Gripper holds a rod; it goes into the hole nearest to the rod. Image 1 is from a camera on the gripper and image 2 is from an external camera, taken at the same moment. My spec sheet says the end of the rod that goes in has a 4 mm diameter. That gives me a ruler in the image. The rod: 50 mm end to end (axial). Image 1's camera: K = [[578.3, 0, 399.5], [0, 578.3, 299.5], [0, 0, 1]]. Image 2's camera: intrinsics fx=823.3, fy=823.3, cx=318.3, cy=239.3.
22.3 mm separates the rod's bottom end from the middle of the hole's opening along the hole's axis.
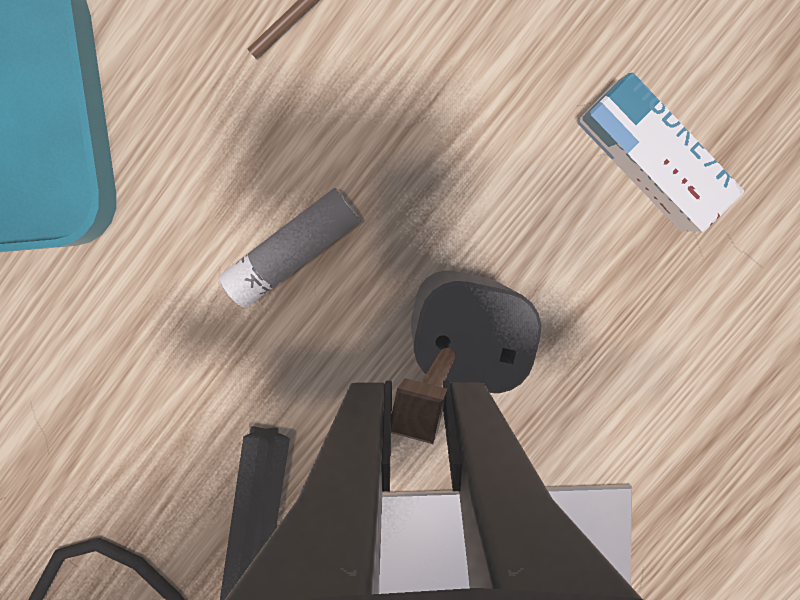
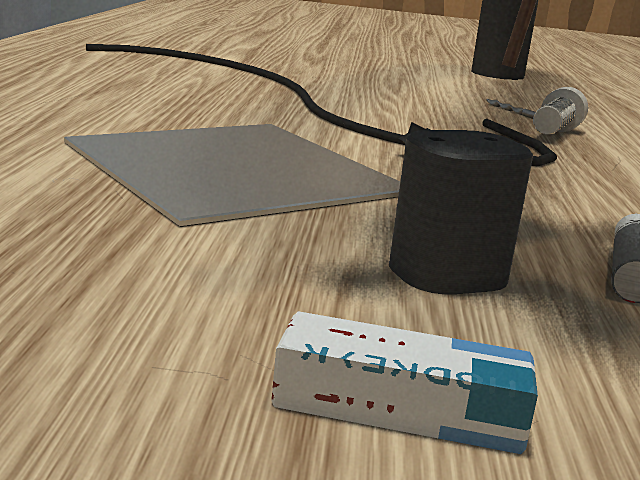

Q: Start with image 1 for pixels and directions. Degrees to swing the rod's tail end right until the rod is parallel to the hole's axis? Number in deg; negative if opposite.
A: 11
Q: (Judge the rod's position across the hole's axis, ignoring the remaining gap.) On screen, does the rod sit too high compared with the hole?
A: Yes
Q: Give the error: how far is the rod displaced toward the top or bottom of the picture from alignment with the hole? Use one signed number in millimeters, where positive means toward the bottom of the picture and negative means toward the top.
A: -1.1 mm
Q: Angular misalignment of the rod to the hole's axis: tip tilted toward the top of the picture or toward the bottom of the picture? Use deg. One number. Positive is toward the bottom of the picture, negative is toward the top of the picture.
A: 1
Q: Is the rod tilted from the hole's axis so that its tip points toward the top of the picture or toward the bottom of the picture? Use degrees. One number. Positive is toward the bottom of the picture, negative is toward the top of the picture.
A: 1
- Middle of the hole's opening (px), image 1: (442, 342)
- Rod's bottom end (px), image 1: (446, 356)
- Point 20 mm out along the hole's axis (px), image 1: (448, 358)
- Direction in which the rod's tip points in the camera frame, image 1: [0.18, -0.10, 0.98]
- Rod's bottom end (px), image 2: (508, 66)
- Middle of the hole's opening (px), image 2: (491, 139)
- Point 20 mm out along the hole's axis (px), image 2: (502, 73)
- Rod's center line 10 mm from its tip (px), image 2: (519, 32)
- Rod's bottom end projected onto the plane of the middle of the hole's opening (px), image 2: (495, 139)
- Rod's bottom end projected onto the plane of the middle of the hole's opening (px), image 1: (440, 338)
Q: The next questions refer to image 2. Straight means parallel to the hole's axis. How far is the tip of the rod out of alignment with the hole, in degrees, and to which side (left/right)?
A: 8 degrees, left
